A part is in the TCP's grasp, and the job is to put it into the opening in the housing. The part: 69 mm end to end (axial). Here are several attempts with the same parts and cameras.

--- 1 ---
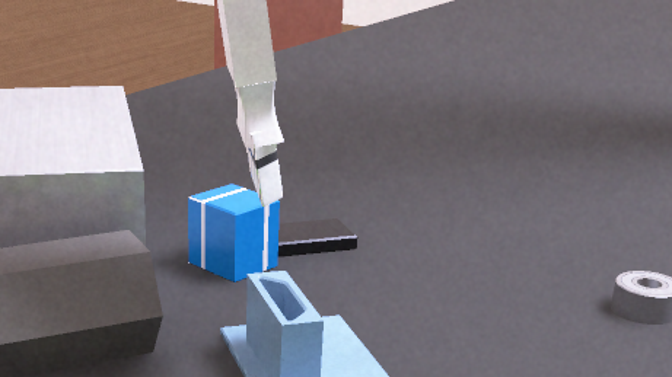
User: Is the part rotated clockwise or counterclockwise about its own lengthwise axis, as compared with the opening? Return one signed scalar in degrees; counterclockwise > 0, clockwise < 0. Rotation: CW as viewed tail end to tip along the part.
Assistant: -10
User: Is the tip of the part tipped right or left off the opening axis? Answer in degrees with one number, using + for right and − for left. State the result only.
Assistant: 9
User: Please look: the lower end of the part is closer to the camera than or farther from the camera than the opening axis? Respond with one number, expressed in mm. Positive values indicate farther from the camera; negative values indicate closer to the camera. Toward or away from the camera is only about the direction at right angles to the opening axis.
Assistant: 1
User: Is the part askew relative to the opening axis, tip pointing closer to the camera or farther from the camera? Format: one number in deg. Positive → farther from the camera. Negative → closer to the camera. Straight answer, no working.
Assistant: -1
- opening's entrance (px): (283, 296)
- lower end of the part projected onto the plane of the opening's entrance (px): (264, 293)
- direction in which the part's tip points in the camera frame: [0.15, 0.88, 0.45]

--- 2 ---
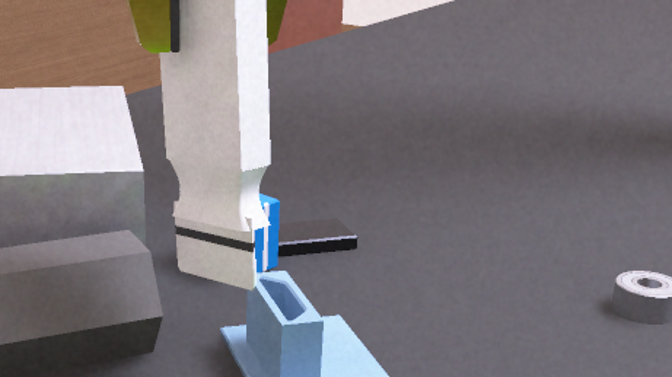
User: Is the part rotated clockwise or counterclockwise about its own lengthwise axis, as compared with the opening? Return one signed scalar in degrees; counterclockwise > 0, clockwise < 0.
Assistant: 29
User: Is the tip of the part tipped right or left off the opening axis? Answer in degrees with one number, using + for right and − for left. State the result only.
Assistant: 3
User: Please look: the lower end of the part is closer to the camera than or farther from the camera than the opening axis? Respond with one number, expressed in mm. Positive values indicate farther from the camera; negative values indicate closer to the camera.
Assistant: -11
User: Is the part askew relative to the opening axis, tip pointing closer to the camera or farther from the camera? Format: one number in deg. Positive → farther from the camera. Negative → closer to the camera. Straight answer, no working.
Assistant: -6
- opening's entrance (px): (283, 296)
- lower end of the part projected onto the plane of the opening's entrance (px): (222, 313)
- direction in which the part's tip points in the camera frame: [0.04, 0.93, 0.37]

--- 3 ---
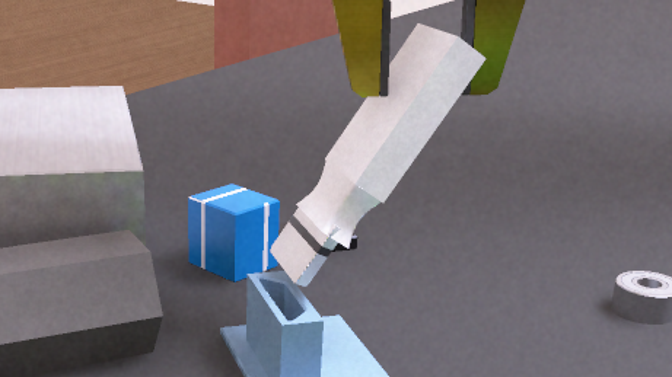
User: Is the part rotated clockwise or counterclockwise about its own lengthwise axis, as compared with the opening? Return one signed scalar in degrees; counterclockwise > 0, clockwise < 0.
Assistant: -4
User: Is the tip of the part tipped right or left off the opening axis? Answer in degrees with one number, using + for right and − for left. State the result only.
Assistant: -32
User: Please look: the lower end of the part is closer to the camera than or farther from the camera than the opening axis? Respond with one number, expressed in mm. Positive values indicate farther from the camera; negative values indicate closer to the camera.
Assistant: 8
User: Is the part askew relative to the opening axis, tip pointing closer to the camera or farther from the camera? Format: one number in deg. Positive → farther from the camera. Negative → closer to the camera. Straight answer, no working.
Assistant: -14
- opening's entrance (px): (283, 296)
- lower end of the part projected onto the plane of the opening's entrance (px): (289, 283)
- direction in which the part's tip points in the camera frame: [-0.56, 0.80, 0.24]

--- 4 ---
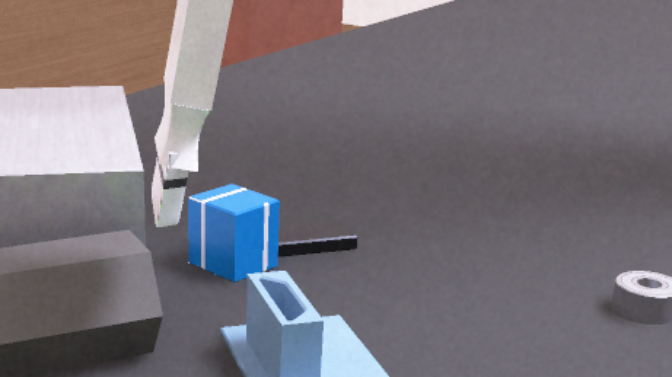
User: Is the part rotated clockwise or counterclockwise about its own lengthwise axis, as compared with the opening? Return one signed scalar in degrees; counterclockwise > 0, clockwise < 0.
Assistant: -8
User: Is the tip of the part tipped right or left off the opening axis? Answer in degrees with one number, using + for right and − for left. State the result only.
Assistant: -11
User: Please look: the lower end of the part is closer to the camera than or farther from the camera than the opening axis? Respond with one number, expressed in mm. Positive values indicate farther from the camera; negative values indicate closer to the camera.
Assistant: -5
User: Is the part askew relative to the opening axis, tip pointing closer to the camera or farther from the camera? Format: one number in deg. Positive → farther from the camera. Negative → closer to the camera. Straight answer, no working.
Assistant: -3
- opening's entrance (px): (283, 296)
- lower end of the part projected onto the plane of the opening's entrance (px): (166, 304)
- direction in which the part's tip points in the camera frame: [-0.20, 0.88, 0.42]

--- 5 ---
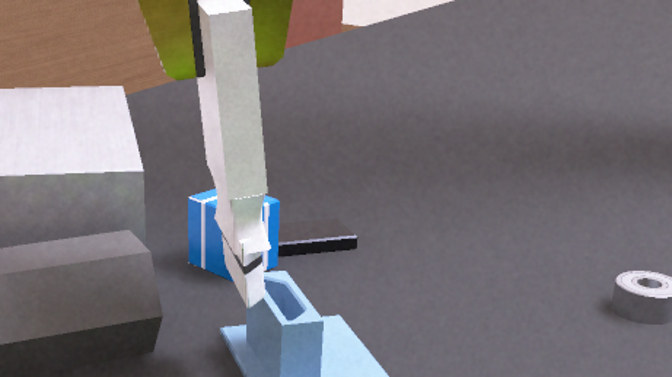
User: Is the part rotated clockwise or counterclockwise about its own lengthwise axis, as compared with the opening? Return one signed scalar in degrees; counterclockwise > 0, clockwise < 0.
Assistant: -2
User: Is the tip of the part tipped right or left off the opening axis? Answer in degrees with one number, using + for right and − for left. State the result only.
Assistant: 6
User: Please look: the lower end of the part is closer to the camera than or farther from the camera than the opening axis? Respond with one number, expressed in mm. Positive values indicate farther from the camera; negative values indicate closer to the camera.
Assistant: -3
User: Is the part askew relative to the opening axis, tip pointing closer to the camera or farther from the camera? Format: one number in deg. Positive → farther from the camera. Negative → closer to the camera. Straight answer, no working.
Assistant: 3
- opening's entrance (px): (283, 296)
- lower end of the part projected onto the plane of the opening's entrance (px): (246, 299)
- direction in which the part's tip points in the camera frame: [0.10, 0.86, 0.51]

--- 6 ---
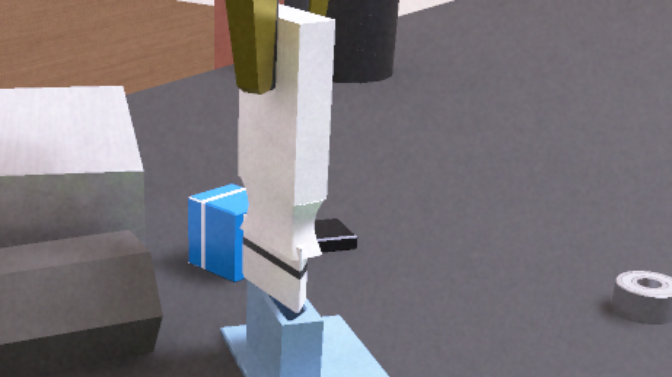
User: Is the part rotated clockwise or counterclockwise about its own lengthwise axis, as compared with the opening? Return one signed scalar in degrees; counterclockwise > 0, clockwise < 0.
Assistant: 16
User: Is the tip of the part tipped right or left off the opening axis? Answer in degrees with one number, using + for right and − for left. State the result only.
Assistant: 0
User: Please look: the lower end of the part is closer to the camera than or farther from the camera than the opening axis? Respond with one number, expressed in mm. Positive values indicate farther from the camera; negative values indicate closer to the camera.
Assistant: 2
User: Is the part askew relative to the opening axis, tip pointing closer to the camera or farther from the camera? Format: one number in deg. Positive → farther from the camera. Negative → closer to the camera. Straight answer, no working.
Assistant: 0
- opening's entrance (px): (283, 296)
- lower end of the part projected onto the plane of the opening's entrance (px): (278, 293)
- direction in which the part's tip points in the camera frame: [0.00, 0.88, 0.48]

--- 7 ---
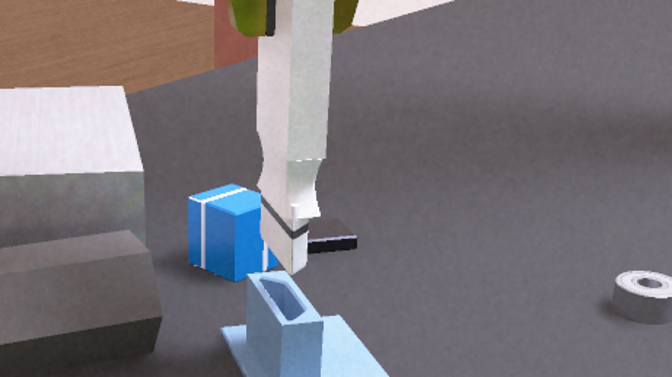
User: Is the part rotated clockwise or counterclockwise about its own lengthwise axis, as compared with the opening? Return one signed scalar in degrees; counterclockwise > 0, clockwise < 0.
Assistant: 0
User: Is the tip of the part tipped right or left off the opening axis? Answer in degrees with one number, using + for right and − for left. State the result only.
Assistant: 0
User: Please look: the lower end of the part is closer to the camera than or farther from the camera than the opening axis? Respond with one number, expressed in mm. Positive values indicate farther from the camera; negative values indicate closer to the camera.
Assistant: 0
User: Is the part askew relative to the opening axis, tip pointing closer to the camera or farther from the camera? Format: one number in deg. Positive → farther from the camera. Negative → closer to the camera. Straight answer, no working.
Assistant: 0
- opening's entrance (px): (283, 296)
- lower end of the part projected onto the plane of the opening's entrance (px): (283, 296)
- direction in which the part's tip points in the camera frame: [-0.01, 0.88, 0.48]

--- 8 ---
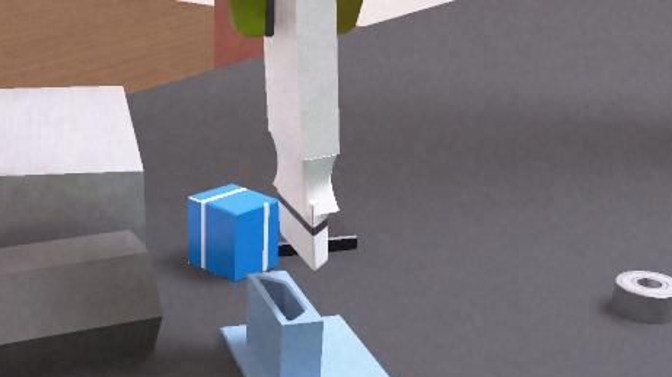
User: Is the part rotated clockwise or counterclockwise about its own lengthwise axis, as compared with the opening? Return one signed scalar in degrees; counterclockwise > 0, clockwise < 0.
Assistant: 1
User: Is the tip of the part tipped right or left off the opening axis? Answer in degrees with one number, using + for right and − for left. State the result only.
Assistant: 5
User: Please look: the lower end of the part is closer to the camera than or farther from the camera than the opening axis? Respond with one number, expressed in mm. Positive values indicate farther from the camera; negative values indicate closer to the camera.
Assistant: 5
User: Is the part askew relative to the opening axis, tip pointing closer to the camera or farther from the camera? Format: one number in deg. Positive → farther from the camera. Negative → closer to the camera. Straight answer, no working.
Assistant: 1
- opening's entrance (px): (283, 296)
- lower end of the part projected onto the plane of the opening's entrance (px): (304, 288)
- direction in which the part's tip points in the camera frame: [0.07, 0.87, 0.49]
